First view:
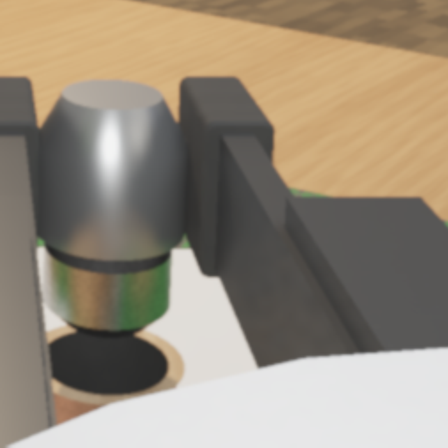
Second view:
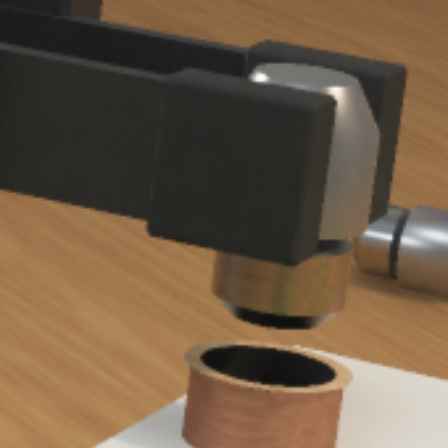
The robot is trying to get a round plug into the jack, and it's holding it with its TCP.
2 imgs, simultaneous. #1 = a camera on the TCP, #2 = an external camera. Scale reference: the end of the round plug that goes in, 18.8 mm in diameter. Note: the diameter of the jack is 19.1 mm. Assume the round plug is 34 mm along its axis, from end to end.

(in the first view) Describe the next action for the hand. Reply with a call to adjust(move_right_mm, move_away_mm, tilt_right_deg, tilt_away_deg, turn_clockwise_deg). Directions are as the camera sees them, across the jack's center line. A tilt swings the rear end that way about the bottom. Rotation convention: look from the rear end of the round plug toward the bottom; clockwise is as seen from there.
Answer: adjust(0.0, 0.0, 0, 0, 0)
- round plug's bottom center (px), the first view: (105, 315)
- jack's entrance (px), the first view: (104, 361)
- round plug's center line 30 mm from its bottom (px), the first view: (111, 122)
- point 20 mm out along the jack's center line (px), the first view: (107, 235)
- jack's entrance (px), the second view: (268, 366)
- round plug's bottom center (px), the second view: (275, 315)
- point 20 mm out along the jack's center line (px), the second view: (287, 227)
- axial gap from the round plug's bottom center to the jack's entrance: 7.3 mm
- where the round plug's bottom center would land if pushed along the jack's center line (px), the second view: (268, 366)
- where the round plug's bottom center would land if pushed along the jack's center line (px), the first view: (104, 361)
